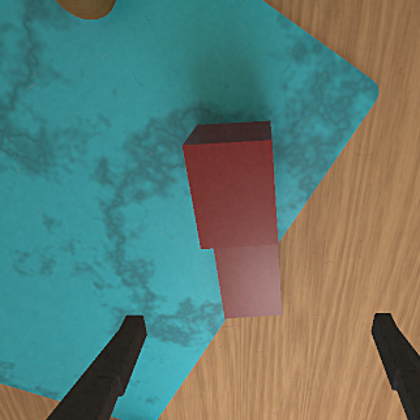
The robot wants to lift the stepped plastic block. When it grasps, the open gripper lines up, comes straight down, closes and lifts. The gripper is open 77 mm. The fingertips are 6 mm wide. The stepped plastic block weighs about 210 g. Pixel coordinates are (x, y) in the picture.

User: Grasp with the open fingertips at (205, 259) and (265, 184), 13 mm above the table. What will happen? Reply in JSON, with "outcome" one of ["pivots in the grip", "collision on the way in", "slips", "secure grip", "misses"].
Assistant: {"outcome": "collision on the way in"}
